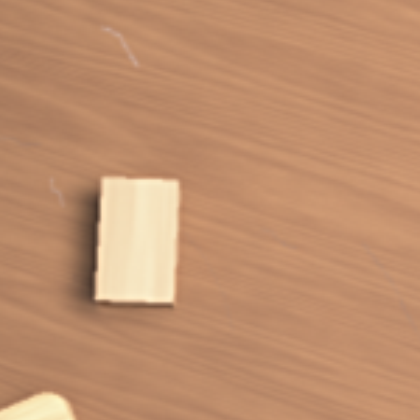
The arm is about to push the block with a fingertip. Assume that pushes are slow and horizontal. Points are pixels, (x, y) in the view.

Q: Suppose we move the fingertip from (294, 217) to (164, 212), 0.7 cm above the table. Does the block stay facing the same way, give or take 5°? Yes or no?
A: No
